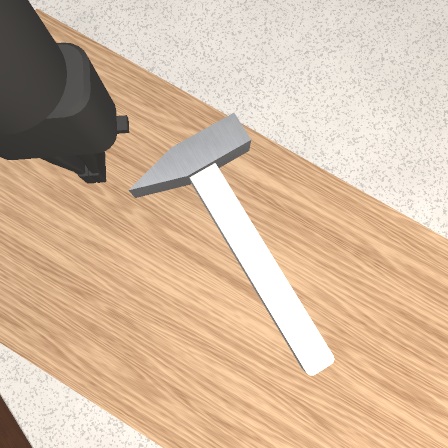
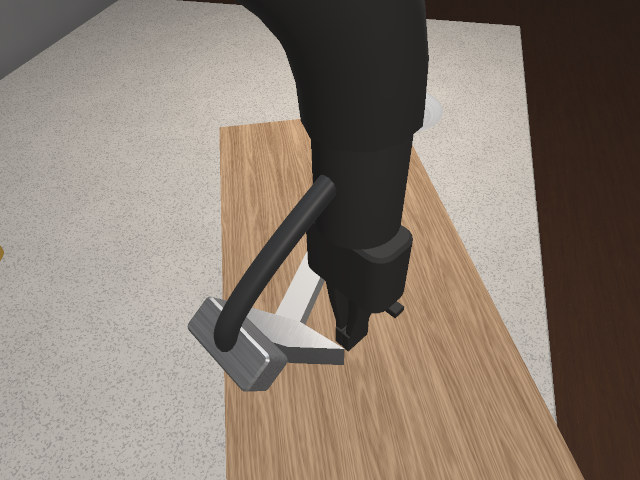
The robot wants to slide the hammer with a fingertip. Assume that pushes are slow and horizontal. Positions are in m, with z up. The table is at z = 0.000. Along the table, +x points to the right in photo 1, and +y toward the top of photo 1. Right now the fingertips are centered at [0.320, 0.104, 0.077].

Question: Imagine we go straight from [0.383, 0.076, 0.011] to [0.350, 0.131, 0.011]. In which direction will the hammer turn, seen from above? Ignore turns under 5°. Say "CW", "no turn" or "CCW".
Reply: CW
